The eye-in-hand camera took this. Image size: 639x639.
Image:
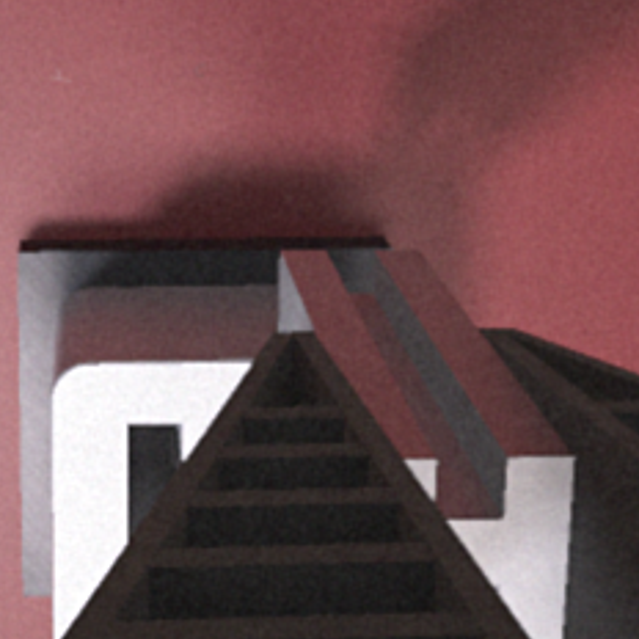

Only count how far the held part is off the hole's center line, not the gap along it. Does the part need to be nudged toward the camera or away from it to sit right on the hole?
Away from it
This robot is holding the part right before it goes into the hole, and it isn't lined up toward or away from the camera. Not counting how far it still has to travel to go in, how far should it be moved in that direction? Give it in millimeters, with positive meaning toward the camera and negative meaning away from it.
-15.6 mm
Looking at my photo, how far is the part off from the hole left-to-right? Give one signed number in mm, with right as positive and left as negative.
+21.7 mm
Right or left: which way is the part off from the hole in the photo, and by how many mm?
Right, 21.7 mm
